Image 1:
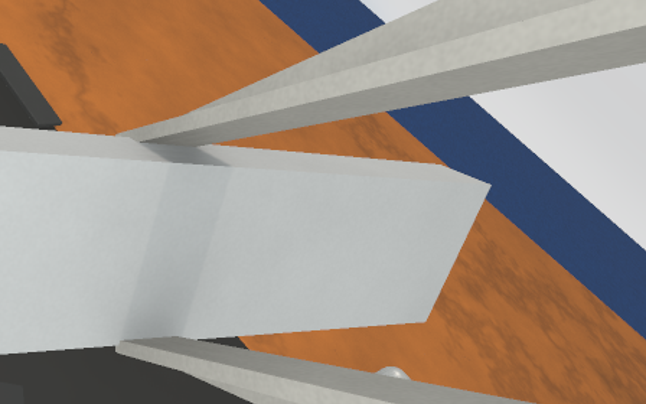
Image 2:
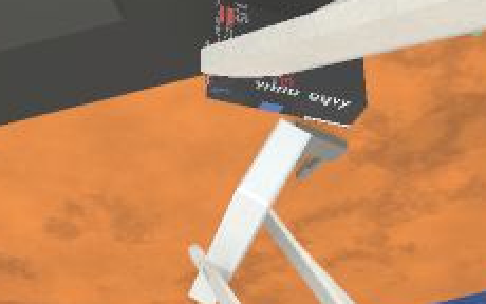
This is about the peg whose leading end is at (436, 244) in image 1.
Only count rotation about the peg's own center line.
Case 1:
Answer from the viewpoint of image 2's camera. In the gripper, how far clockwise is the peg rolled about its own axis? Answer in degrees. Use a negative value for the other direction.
-26
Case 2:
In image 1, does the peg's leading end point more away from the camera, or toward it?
Away
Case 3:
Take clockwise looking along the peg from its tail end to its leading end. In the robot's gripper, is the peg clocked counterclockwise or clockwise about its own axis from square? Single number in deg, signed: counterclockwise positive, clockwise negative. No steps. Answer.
-26
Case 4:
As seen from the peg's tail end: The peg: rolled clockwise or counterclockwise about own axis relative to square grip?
Clockwise
